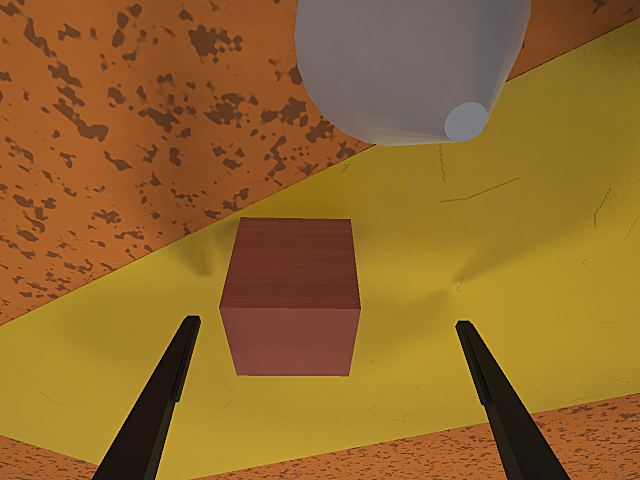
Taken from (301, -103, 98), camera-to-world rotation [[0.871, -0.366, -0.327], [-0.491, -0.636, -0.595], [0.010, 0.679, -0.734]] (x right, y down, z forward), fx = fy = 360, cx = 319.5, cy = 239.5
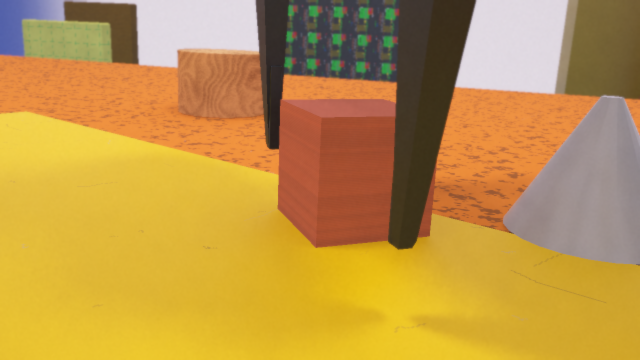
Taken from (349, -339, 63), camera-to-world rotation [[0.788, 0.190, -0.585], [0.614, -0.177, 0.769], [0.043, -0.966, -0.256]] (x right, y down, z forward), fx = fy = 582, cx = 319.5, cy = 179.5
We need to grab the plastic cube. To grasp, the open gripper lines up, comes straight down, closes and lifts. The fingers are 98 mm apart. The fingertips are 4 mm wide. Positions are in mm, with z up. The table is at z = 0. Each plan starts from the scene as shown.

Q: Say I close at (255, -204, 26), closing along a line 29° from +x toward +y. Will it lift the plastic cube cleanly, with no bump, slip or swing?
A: No.

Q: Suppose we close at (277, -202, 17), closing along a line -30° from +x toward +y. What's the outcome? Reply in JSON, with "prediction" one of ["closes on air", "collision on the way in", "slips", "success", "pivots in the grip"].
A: {"prediction": "collision on the way in"}

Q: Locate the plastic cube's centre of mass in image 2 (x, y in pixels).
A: (352, 165)

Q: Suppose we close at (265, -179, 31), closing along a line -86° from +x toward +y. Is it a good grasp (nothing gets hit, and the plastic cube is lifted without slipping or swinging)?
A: No

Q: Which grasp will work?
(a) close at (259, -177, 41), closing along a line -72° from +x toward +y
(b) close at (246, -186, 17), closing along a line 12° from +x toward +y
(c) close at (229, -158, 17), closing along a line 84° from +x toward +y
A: (b)

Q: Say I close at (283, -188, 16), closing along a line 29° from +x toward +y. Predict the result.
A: It slips out as the fingers close.
